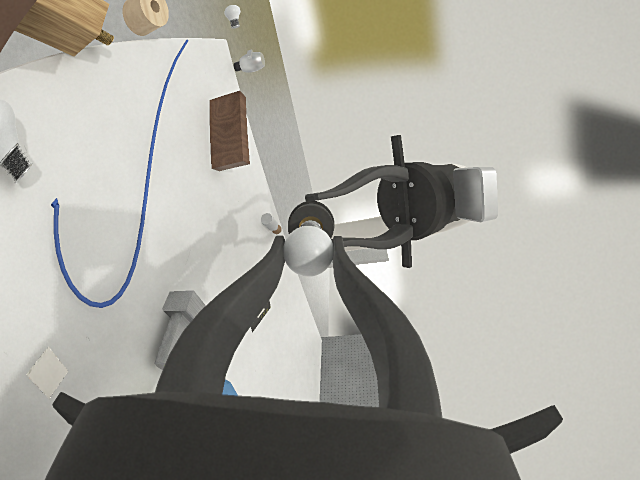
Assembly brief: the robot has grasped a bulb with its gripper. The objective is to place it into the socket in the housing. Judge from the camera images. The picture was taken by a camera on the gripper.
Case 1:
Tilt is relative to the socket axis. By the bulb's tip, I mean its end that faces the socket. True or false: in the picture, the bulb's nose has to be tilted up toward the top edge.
False
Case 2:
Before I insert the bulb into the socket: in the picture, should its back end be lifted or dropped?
Lifted
